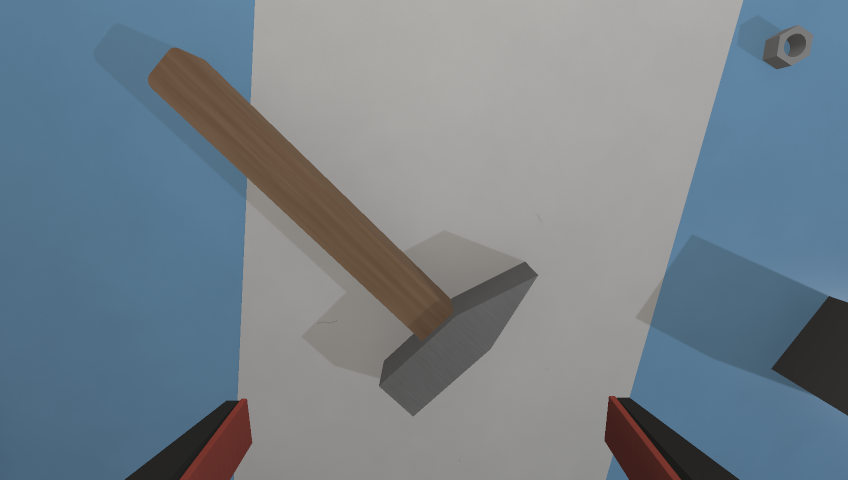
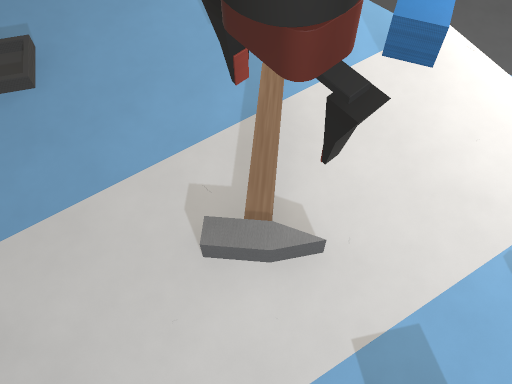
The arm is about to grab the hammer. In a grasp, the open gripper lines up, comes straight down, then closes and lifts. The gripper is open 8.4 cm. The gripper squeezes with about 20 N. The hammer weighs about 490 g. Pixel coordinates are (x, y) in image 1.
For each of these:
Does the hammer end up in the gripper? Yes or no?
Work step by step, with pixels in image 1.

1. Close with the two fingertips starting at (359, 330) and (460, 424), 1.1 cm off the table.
Way in: clear.
The fingers overlap it by 1.6 cm from their tips.
Width at the pads: 2.6 cm
Once gripped, the pads press on it head-on.
Weight: about 490 g
Center of mass: (435, 327), 3.5 cm horizontally from the middle of where it's gripped
The pads can hold that.
Answer: Yes
